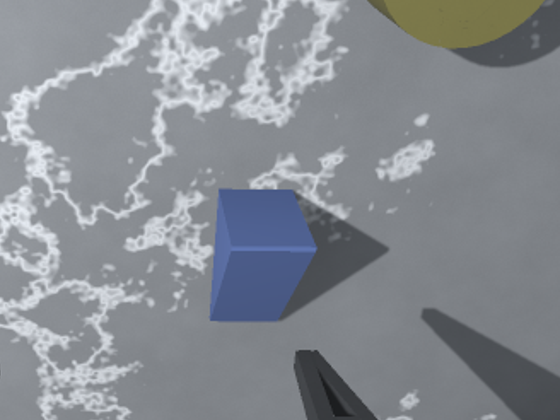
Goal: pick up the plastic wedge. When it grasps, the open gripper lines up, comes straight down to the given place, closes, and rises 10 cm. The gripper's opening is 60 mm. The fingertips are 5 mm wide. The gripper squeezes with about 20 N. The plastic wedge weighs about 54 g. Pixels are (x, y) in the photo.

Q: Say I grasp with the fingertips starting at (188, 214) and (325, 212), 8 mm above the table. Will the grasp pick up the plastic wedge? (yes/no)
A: yes
